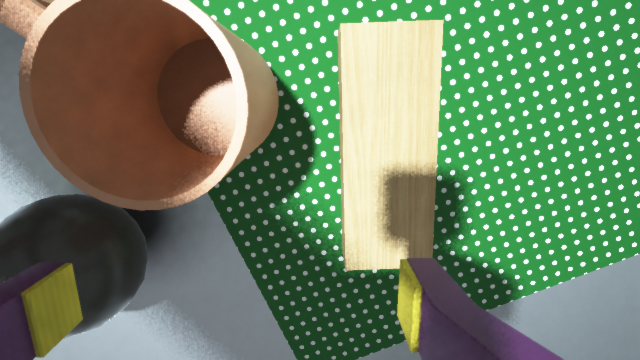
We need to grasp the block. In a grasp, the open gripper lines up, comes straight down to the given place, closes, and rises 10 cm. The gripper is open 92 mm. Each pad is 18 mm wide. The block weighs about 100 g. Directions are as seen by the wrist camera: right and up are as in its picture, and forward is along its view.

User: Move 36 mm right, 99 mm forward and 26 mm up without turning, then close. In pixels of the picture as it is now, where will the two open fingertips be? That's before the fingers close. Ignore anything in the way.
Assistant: (261, 189) and (422, 188)

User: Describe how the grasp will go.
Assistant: A finger hits the block on the way in.
